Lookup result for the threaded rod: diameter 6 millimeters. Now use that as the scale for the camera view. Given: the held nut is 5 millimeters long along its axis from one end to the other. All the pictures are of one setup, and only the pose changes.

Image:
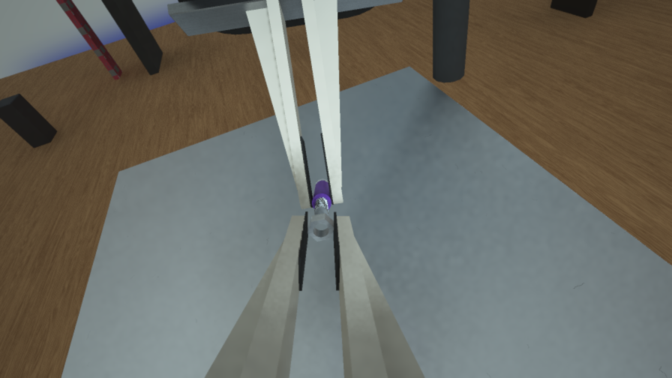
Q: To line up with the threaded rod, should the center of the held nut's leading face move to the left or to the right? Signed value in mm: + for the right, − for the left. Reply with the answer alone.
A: 0.0
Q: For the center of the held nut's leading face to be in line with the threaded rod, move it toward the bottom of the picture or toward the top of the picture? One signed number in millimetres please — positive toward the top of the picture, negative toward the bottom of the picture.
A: 4.0
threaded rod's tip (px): (321, 213)
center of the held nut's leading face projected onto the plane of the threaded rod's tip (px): (321, 222)
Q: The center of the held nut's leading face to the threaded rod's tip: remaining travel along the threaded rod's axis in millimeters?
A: Can't tell exactly when looking along the axis: roughly 0 to 8 mm. A side view would help.

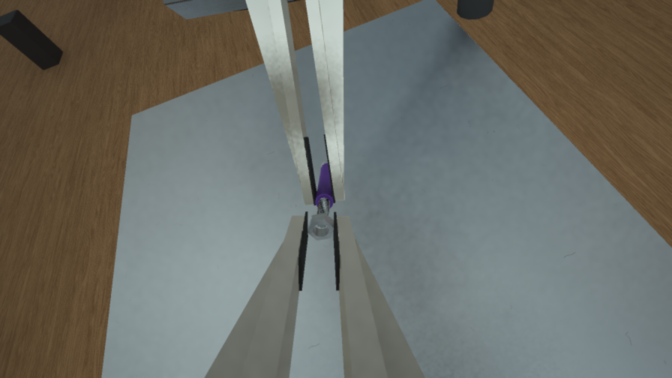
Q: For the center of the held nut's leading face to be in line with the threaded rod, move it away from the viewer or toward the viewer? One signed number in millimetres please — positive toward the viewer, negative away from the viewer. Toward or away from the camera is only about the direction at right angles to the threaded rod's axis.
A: -6.1
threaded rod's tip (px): (322, 222)
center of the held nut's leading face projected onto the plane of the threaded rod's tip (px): (322, 210)
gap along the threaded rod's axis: 11.5 mm

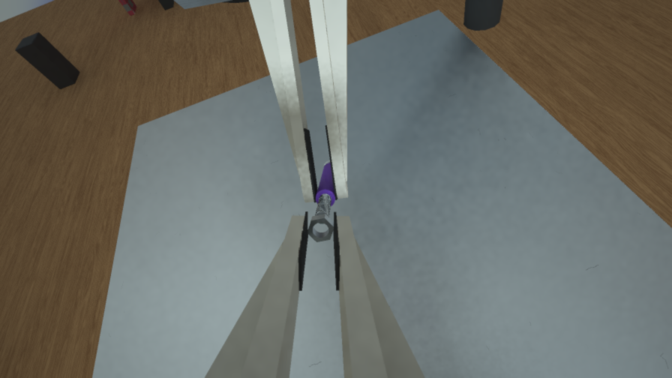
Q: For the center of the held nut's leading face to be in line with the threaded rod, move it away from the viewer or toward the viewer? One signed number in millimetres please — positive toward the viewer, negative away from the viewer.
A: 3.2
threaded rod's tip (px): (321, 217)
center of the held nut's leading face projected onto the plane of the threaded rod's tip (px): (321, 224)
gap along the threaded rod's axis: 0.4 mm

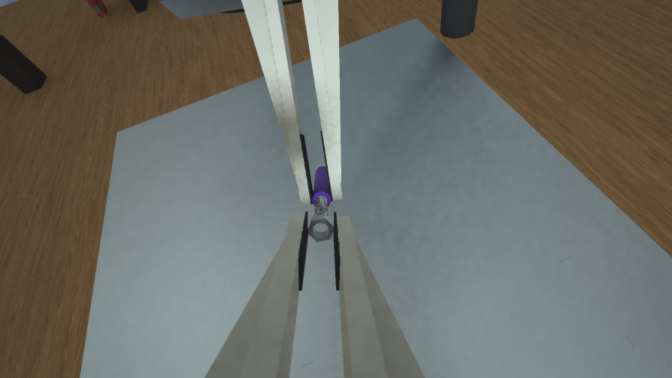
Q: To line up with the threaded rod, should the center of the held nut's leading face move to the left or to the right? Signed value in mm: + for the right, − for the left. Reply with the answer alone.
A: -0.1
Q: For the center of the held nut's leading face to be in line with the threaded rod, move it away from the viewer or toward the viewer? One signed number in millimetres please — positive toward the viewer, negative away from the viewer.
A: -0.2
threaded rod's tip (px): (321, 218)
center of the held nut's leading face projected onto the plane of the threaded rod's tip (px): (321, 217)
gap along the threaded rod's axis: 7.4 mm
